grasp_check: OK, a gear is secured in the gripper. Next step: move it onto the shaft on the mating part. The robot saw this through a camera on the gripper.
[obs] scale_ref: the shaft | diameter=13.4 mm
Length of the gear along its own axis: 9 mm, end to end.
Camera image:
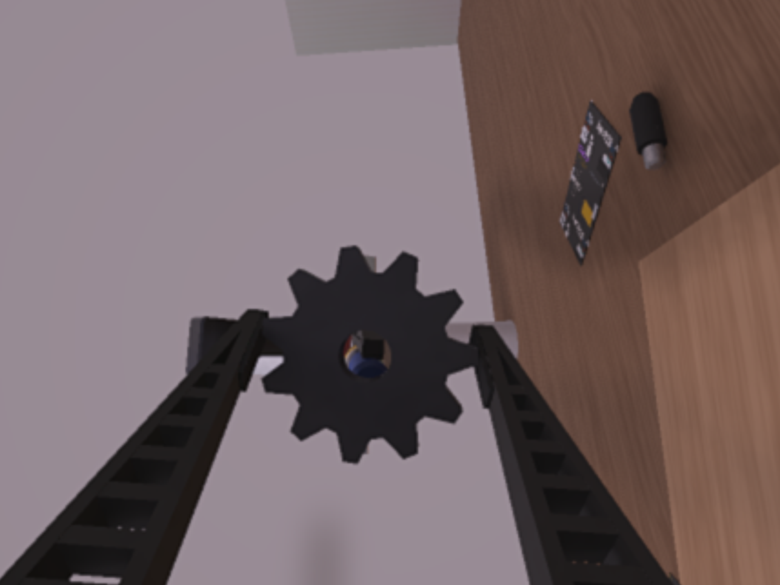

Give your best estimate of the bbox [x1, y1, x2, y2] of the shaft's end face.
[354, 366, 387, 398]
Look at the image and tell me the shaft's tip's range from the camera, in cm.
14.8 cm
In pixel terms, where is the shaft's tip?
[370, 382]
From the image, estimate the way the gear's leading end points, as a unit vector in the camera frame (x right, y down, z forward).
[0.13, -0.07, 0.99]
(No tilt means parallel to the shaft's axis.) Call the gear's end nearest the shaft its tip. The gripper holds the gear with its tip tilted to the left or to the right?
The tip is tilted to the right.
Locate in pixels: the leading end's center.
[368, 353]
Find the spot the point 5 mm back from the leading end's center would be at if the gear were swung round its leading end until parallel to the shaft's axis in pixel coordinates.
[369, 354]
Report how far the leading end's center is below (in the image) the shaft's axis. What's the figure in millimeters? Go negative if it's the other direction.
-9
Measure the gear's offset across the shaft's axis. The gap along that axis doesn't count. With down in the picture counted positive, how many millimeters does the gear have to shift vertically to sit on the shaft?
9 mm
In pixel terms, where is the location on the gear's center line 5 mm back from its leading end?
[366, 355]
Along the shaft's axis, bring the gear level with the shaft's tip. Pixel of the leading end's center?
[367, 351]
